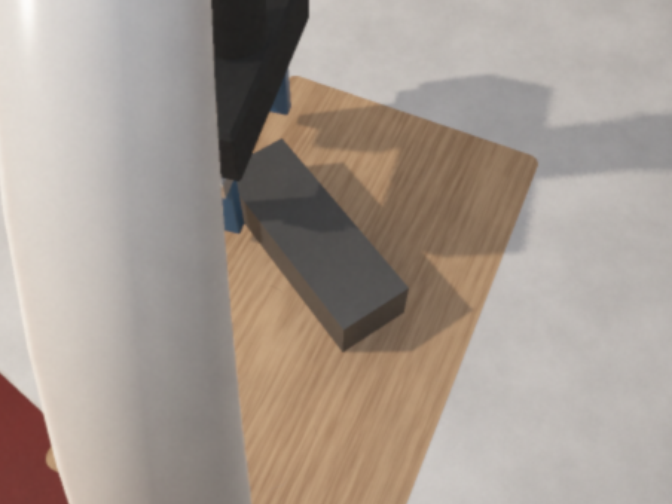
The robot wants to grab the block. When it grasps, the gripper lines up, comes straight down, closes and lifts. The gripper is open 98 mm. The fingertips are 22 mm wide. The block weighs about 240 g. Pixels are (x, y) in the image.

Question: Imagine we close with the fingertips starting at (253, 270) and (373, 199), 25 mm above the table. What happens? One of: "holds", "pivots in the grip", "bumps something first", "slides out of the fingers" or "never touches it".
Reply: holds
